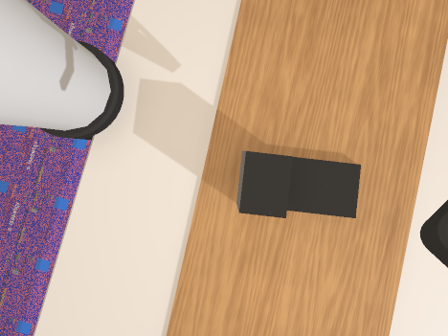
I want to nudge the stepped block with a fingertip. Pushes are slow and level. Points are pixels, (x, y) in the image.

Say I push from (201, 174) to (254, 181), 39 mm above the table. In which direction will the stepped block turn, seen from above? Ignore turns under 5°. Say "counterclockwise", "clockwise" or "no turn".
no turn

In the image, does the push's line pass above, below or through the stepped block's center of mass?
Through it

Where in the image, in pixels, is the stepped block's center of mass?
(276, 182)
